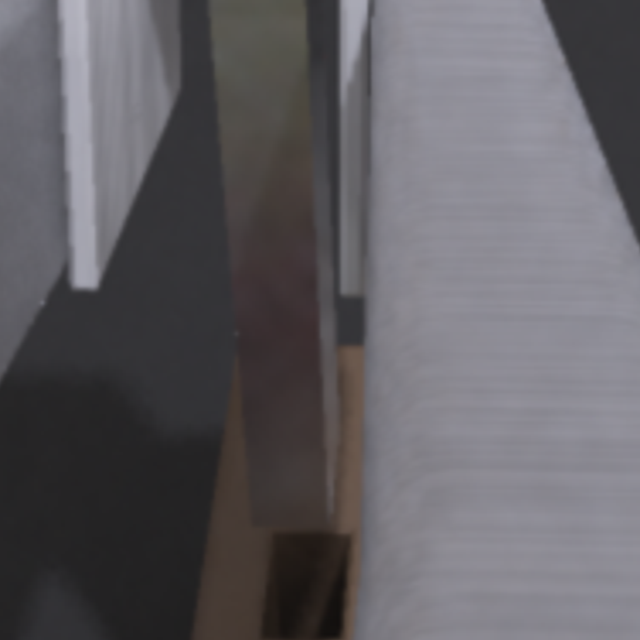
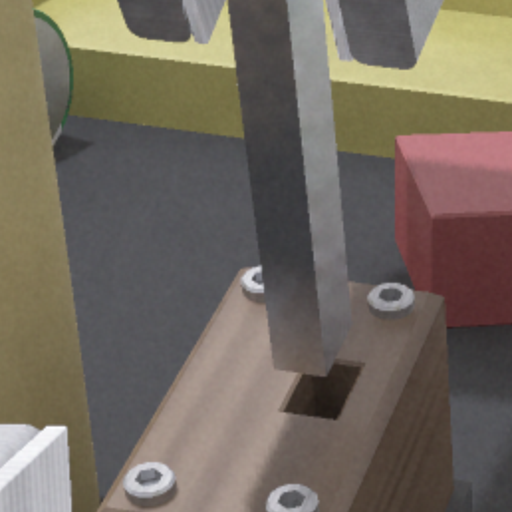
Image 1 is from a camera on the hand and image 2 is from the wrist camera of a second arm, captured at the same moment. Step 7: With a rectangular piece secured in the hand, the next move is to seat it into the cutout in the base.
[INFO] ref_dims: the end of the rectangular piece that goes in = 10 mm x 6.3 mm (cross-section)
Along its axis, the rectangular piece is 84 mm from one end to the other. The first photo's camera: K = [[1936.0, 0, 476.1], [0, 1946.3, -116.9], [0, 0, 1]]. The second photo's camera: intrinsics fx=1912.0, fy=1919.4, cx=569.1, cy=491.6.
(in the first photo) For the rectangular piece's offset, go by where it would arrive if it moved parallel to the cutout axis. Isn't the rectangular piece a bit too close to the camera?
No
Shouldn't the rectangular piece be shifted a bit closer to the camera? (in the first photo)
Yes
